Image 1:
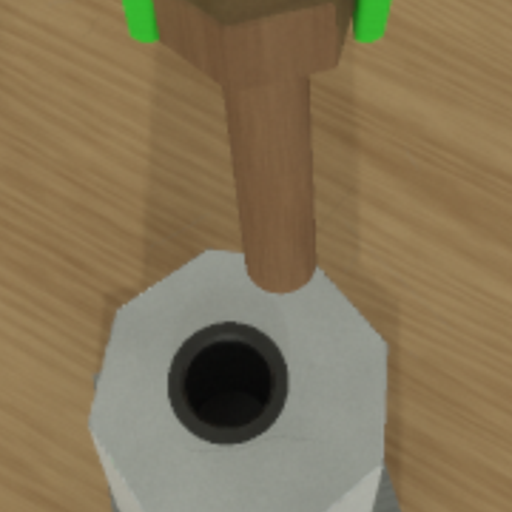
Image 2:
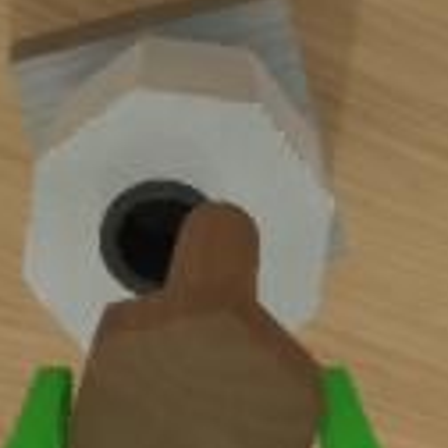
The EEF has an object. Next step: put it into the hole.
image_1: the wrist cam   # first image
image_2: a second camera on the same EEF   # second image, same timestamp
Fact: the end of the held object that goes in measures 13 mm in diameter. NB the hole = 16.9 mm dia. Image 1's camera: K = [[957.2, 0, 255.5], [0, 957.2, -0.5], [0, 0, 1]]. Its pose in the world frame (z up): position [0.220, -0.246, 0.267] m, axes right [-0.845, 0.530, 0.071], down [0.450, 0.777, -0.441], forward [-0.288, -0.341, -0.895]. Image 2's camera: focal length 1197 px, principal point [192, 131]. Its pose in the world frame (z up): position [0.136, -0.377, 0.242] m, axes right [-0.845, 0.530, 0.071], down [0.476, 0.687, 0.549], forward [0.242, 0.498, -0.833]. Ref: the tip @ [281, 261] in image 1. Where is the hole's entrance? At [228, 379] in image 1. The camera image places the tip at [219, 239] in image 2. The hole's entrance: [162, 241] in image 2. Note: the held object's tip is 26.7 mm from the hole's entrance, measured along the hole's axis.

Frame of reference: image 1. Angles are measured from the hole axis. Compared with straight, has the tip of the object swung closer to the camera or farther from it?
closer
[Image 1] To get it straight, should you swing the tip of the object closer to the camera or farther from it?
farther
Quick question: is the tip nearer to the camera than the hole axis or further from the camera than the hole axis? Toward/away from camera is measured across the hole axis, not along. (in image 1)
further
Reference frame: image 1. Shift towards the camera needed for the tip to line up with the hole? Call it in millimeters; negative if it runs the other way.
+10.1
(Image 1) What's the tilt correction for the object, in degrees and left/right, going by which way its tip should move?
3° left
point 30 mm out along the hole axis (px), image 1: [222, 307]
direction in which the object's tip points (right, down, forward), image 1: [0.07, 0.75, 0.66]
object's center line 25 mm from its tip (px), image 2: [211, 290]
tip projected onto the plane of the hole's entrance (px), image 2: [217, 188]
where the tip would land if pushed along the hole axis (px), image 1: [279, 328]
